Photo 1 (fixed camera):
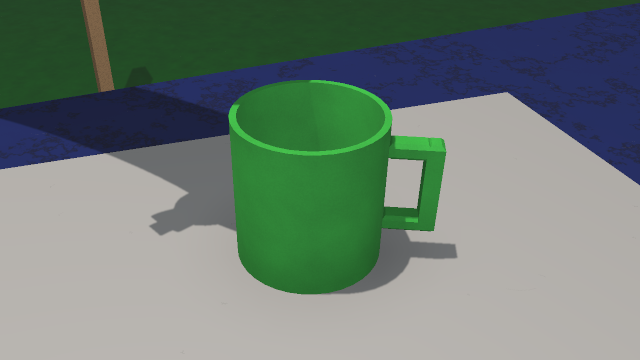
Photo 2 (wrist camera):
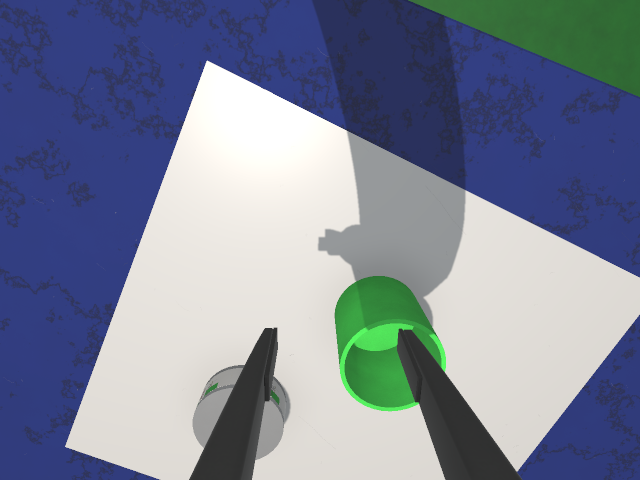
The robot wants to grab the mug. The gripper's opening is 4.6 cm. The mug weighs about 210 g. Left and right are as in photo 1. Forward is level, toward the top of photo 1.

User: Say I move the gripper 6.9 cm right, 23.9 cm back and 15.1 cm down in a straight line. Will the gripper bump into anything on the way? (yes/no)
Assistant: no
